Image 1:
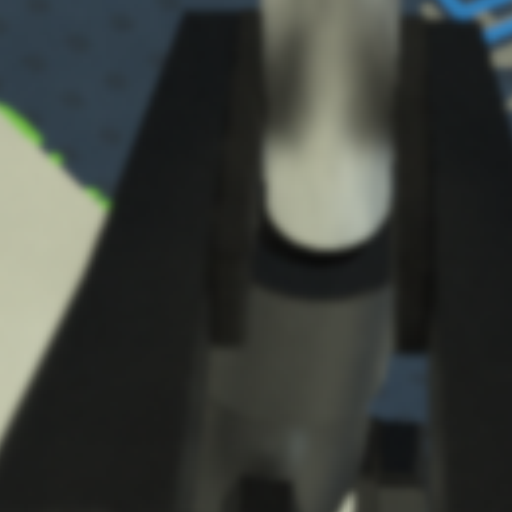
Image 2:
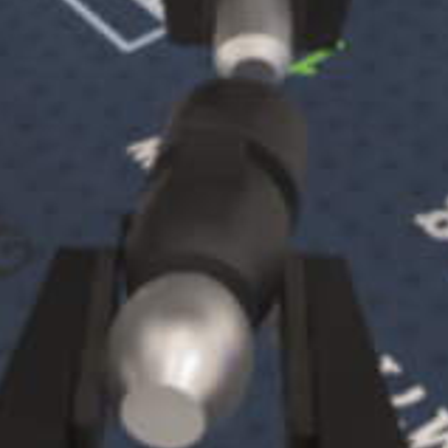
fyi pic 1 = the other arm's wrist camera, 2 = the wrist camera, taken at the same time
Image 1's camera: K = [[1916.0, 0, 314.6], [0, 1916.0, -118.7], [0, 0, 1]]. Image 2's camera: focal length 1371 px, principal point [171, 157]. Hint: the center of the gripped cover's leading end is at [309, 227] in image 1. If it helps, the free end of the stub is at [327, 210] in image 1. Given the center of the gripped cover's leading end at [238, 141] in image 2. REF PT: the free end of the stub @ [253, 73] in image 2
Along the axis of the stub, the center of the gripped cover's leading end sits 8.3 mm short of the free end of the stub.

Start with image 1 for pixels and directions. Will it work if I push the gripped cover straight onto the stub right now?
No. Swing the gripped cover's tail end 9° right and 17° away from the camera, pivoting on its leading end. Move the gripped cover 2 mm right and 4 mm towards the camera. Then push it straight on.
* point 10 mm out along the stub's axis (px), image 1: [326, 277]
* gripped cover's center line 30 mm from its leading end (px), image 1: [258, 478]
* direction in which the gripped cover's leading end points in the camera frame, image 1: [0.16, -0.87, -0.47]
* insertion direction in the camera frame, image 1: [0.00, -0.70, -0.72]
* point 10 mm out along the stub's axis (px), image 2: [253, 131]
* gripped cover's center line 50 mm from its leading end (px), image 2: [166, 404]
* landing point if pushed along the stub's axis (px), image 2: [238, 93]
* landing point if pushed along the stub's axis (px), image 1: [309, 171]
